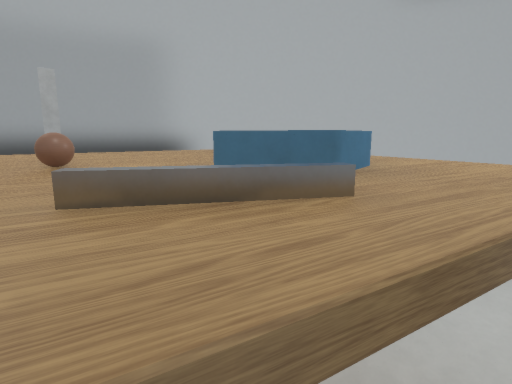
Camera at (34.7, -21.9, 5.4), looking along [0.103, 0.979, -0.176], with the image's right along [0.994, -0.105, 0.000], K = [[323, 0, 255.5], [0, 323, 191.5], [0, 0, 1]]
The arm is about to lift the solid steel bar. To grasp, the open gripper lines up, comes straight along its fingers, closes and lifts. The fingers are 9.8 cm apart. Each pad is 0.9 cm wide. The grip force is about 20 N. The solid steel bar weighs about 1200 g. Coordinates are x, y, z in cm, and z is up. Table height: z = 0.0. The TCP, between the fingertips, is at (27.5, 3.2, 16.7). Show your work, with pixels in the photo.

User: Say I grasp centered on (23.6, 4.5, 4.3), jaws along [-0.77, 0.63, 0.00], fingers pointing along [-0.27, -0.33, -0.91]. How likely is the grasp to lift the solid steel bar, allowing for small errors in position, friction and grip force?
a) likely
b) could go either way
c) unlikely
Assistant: Open fingertips: (46, 147) and (116, 150)
Their height above the table: 4.3 cm
Way in: clear.
Between the pads: nothing. They close 1.5 cm short of it.
Answer: c
